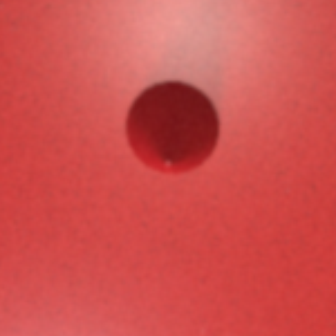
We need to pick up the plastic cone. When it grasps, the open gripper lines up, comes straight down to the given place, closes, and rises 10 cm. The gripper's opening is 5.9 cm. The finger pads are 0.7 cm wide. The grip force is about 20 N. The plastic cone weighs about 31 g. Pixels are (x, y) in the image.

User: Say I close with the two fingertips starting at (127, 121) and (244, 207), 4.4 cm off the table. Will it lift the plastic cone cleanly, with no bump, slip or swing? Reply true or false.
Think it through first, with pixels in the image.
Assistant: Way in: clear.
The fingers overlap it by 2.1 cm from their tips.
Width at the pads: 1.4 cm
Once gripped, the pads press on it about 20° from head-on.
Weight: about 31 g
Center of mass: (171, 136), 0.0 cm horizontally from the middle of where it's gripped
The pads can hold that.
Answer: true
